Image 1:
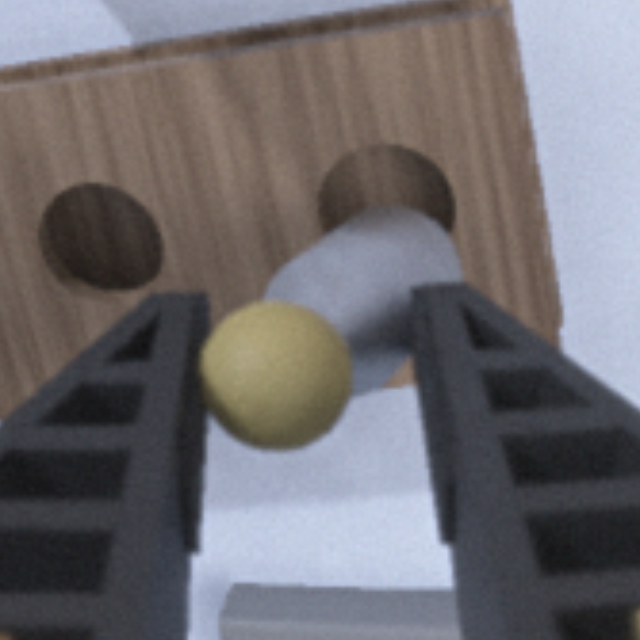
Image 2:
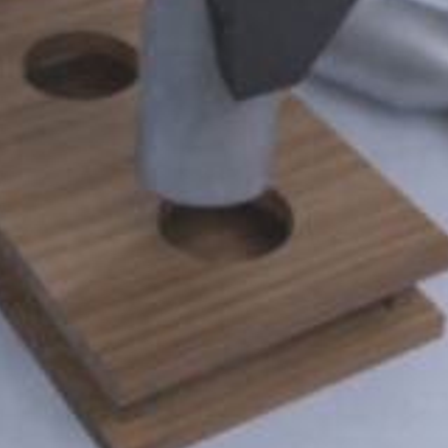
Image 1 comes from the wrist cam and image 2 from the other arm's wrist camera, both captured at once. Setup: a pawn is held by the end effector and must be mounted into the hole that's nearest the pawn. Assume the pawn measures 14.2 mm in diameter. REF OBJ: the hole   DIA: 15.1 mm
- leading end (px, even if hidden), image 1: (396, 270)
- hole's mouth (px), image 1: (386, 209)
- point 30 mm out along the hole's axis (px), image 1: (345, 333)
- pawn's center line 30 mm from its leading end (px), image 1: (284, 370)
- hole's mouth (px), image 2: (225, 217)
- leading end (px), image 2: (201, 178)
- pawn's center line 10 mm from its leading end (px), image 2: (207, 89)
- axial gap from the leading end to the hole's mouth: 7.8 mm
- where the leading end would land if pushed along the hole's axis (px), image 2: (199, 235)
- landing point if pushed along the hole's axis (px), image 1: (404, 241)
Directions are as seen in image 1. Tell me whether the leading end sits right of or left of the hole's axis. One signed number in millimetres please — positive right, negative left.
2.9
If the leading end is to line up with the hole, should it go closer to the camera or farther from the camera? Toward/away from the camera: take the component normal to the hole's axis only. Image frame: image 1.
closer
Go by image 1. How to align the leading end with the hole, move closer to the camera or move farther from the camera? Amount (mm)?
closer, 3.0 mm
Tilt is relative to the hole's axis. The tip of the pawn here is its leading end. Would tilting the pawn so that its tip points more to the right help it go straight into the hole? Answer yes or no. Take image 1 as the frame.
no
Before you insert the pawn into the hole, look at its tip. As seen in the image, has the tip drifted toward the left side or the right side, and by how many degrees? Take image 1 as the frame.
The right side, 13 degrees
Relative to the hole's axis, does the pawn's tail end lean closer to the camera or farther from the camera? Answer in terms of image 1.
closer
